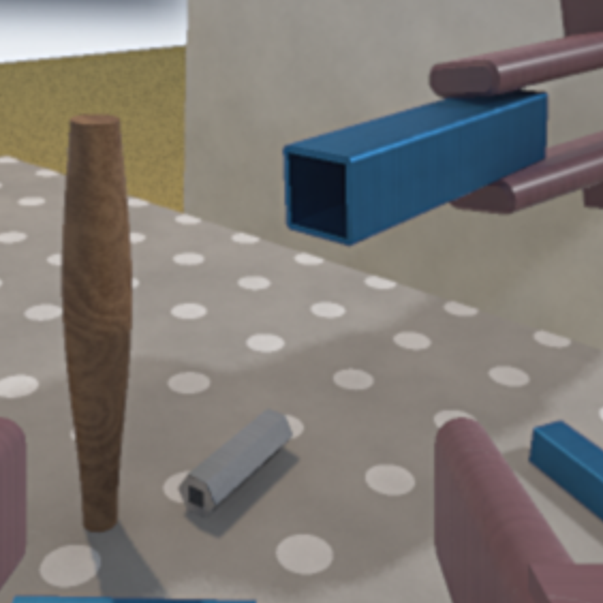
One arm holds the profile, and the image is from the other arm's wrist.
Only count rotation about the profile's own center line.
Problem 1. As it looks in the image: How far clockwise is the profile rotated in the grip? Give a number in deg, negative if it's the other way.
10.0

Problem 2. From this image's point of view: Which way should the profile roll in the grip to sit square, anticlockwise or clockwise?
anticlockwise

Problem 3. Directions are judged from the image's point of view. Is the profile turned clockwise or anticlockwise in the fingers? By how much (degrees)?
clockwise, 10.0°
